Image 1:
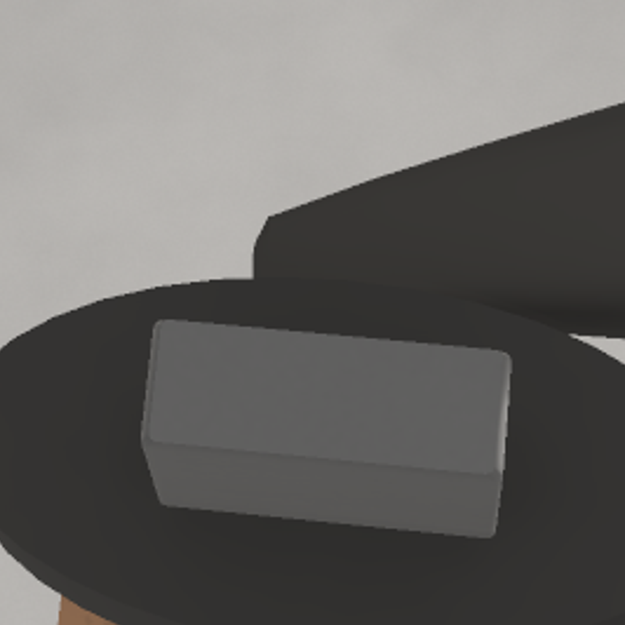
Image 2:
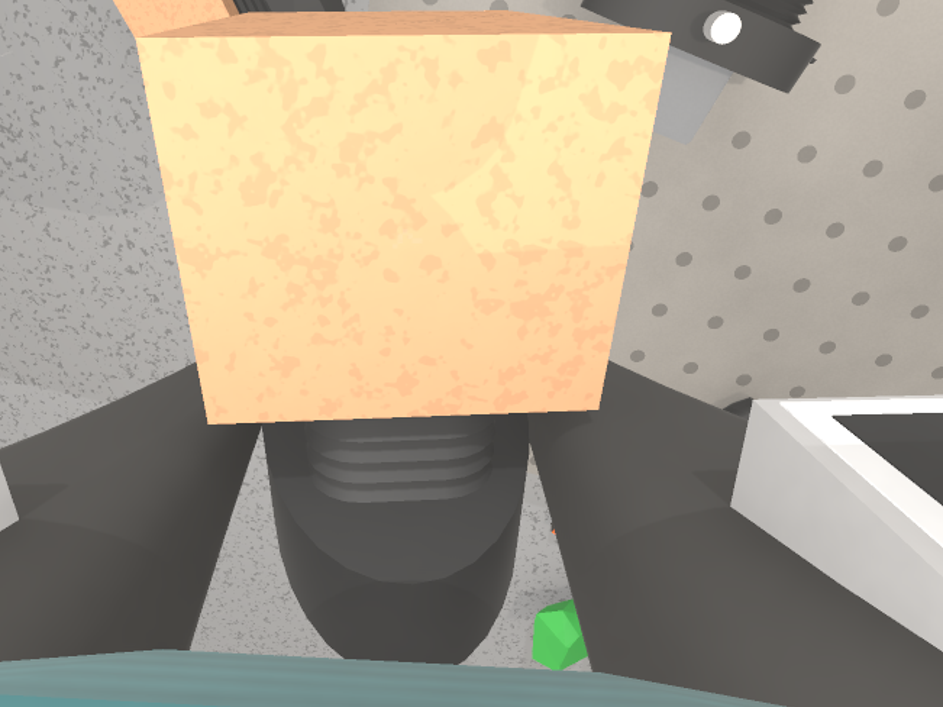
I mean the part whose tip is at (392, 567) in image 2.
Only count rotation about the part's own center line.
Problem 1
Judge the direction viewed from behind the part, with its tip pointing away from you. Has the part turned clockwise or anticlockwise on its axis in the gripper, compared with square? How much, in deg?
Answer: anticlockwise, 4 degrees
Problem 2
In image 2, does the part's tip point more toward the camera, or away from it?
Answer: away
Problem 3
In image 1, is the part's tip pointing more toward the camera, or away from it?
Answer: toward
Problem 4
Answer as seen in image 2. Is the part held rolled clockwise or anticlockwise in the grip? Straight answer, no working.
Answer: anticlockwise
